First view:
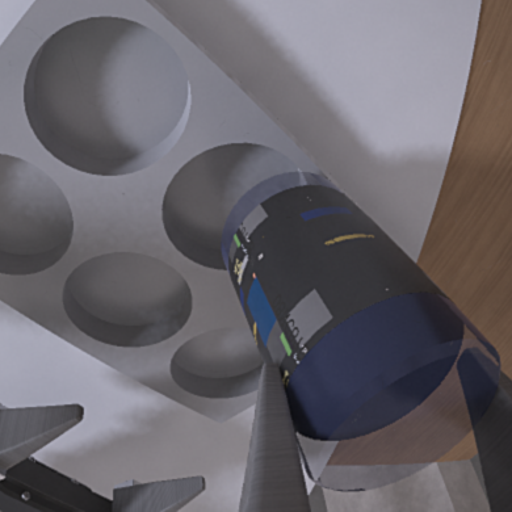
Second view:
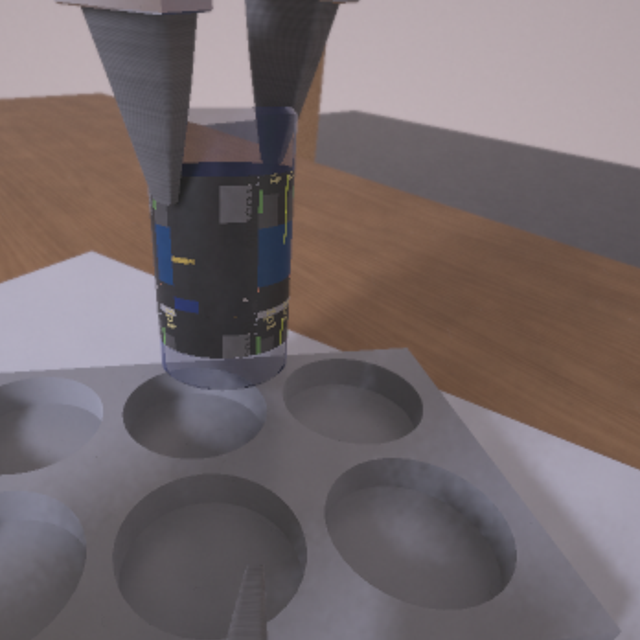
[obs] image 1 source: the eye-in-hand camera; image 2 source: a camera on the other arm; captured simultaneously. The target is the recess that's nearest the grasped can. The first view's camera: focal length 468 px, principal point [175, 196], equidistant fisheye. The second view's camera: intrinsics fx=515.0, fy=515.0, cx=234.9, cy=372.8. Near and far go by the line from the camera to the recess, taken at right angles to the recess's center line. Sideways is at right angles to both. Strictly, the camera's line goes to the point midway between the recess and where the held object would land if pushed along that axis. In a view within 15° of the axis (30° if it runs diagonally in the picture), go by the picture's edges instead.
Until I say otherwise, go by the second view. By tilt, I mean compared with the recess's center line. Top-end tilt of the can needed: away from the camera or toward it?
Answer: The top end needs tilting 8° toward the camera.
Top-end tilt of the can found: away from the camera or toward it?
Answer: The top end is tilted 8° away from the camera.
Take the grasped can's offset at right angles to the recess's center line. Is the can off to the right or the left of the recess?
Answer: It's off to the right.
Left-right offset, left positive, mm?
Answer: -12.3 mm
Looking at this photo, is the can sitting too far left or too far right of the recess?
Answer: It's sitting too far right.
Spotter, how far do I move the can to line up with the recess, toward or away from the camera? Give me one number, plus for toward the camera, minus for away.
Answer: +12.0 mm
